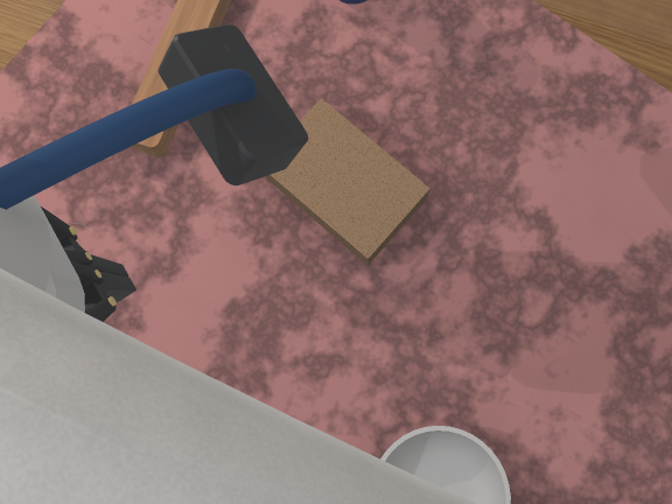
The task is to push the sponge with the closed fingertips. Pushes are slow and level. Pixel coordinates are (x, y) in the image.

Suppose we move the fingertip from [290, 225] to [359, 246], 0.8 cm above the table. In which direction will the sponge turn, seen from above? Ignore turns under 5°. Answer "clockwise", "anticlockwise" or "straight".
anticlockwise

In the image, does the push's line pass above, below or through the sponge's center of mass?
Below it

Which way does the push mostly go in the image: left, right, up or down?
right
